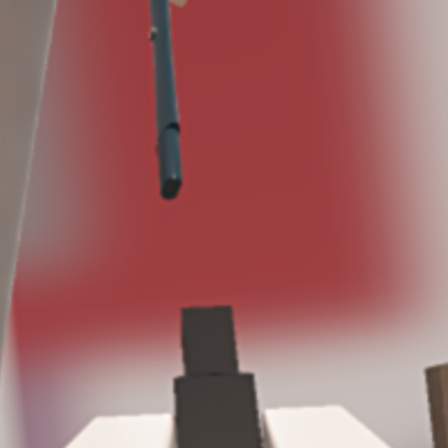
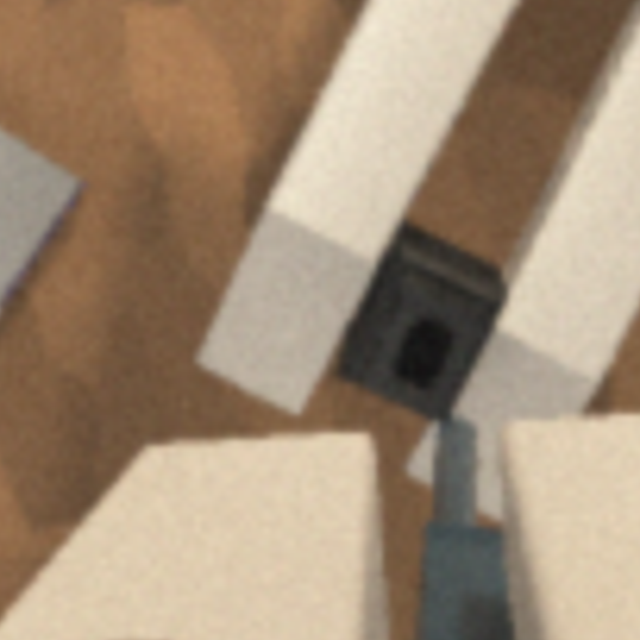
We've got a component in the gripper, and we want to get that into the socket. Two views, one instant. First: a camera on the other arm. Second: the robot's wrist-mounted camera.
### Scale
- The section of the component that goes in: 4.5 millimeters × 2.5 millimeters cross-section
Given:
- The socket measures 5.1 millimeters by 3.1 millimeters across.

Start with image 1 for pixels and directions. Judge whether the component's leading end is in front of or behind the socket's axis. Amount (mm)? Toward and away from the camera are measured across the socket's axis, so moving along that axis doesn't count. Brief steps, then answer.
Leading end at (171, 188), socket at (206, 327)
Gap along the axis ≈ 25.3 mm
Pushed straight in, it lands at (183, 338)
Its miss has a component of 8.9 px away from the viewer
Scale that way ≈ 5.01 px/mm
Offset = 8.9 / 5.01 = 1.8 mm
So: 1.8 mm behind
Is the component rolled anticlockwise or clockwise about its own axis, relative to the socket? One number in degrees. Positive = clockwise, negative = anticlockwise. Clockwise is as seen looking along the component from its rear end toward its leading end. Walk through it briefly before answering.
Across its leading end, its midline runs from (162, 186) to (179, 190)
Matched to the socket, that would run from (162, 189) to (180, 188)
So it's rolled about 19° anticlockwise
So: -19
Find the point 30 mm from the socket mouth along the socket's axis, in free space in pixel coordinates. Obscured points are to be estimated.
(189, 152)
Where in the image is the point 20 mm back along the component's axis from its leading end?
(164, 89)
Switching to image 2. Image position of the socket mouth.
(423, 354)
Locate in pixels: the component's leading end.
(454, 451)
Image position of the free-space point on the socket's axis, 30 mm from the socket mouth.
(427, 416)
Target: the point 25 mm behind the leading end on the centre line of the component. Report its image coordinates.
(456, 525)
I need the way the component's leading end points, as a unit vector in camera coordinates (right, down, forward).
[-0.10, -0.19, 0.98]
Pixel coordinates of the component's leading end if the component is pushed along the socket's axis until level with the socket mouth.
(448, 395)
